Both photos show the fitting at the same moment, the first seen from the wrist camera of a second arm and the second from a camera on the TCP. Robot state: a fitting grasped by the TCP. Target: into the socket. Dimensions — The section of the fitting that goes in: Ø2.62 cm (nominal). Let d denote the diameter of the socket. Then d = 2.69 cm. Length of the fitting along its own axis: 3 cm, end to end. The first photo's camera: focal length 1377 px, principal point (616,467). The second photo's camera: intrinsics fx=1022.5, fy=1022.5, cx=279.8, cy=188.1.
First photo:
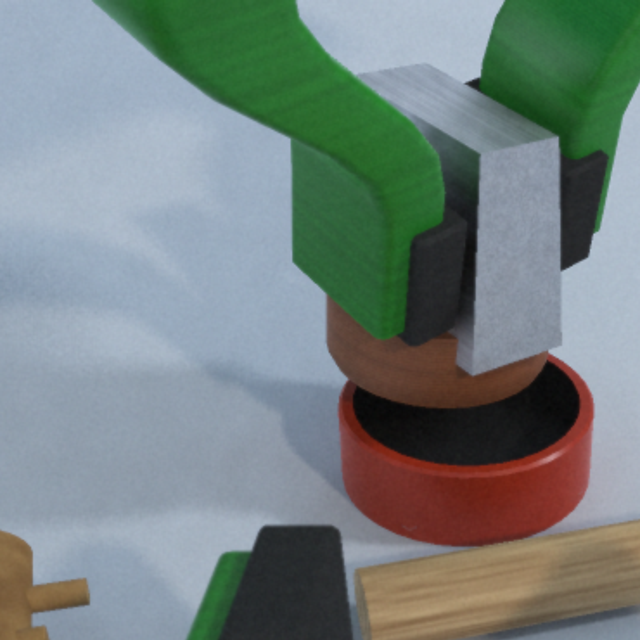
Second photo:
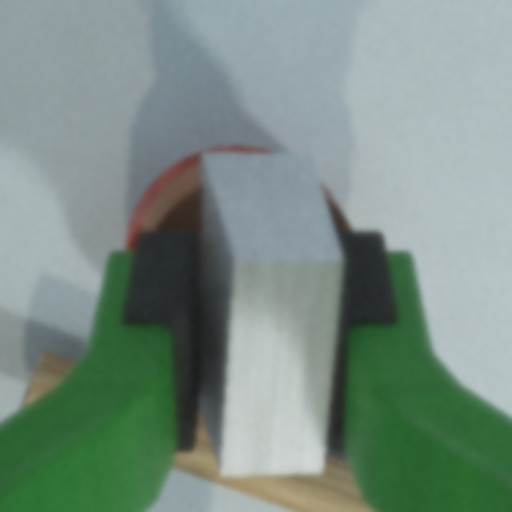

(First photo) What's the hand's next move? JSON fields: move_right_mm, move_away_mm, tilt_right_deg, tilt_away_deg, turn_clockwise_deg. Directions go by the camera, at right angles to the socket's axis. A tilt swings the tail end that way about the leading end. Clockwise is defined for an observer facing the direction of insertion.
{"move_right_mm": 3.5, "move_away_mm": -4.5, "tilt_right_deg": -3, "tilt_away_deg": -1, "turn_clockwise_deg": 0}
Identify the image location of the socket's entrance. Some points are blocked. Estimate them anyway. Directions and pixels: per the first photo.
(467,399)
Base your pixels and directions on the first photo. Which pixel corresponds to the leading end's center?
(437,350)
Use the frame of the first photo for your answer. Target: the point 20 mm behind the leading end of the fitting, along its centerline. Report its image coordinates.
(446,195)
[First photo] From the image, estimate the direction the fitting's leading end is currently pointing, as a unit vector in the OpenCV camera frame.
[-0.12, 0.81, 0.57]
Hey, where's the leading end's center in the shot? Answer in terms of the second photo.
(242,249)
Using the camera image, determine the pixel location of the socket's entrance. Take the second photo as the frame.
(239,279)
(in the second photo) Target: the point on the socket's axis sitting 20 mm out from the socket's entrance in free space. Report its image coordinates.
(250,349)
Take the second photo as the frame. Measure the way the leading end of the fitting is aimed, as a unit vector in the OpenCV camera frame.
[-0.15, -0.33, 0.93]
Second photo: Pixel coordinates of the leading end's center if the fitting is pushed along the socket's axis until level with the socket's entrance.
(240,238)
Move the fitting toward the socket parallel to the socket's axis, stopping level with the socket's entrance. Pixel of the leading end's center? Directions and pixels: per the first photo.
(438,378)
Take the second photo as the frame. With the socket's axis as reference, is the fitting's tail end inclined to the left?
no
